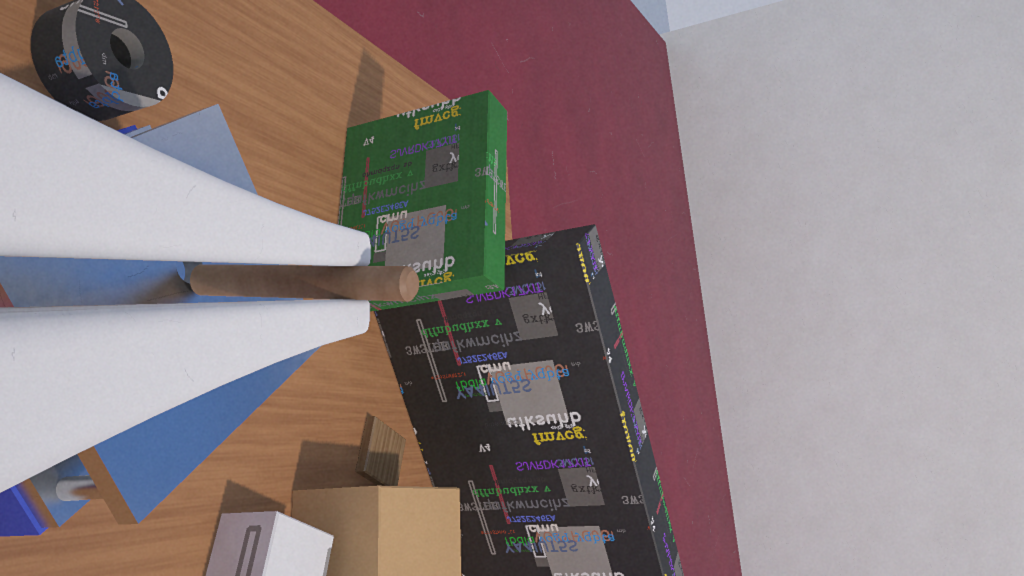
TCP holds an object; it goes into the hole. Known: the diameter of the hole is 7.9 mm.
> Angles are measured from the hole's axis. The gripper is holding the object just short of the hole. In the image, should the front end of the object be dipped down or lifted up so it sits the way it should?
down

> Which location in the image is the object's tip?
(198, 279)

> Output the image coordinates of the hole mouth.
(189, 266)

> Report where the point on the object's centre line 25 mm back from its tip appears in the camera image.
(289, 281)

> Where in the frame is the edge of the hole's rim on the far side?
(202, 263)

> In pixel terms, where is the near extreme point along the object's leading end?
(190, 281)

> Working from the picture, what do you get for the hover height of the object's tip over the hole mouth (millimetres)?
1.4

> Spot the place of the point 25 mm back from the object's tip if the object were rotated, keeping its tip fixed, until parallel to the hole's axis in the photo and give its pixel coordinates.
(287, 262)
